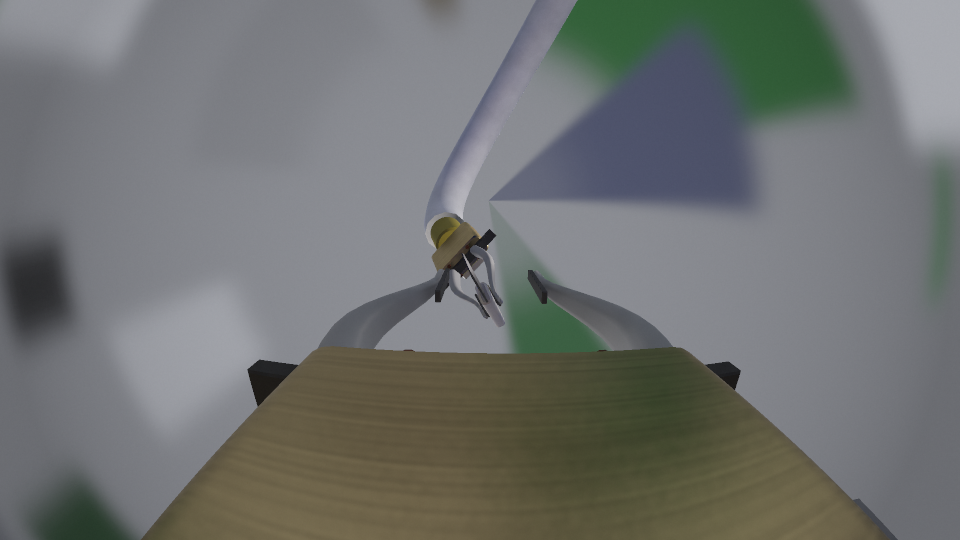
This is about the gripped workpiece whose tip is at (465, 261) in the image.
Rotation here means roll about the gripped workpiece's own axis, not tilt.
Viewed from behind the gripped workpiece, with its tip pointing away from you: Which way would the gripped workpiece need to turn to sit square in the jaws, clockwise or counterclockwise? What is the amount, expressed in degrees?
clockwise, 17°
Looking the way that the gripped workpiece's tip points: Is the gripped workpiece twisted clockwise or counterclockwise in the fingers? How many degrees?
counterclockwise, 17°
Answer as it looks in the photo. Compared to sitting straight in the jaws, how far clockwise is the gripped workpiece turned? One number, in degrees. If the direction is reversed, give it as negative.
+17
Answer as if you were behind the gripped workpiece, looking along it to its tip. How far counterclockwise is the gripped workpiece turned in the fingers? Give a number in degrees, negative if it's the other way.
+17
